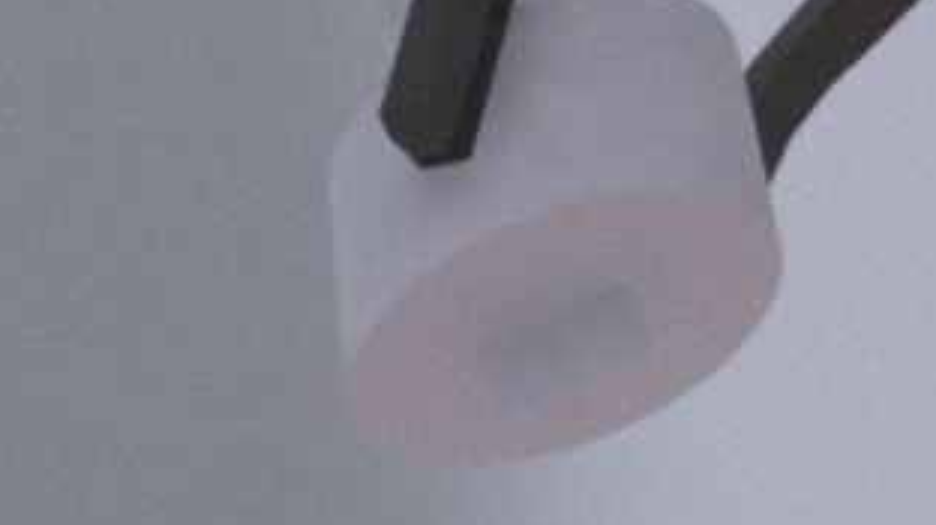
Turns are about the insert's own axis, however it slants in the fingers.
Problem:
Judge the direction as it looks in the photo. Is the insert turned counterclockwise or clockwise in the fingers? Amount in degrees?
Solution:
Clockwise, 5 deg

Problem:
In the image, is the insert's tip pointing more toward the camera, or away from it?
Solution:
Toward

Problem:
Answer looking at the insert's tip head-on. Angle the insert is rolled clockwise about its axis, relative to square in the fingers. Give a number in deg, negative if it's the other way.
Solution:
5

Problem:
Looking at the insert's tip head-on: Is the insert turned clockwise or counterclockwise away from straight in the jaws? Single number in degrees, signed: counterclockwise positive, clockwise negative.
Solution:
-5
